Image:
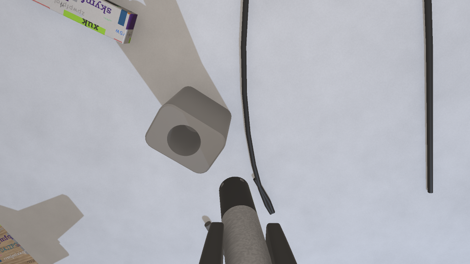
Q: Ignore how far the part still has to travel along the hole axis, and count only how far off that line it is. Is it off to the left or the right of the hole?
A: right

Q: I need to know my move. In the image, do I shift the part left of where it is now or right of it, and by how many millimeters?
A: Left of it, 37.5 mm

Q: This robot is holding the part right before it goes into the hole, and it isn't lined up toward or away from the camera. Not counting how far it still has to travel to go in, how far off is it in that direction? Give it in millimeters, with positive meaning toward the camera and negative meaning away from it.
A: -17.9 mm

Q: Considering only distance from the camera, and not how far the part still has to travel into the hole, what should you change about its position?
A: Move it closer to the camera

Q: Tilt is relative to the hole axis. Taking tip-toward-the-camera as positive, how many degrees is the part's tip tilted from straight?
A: -6 degrees

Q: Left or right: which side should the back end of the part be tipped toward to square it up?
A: Left

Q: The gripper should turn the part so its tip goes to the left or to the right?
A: So the tip goes to the right.

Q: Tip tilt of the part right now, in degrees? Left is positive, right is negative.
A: +8°
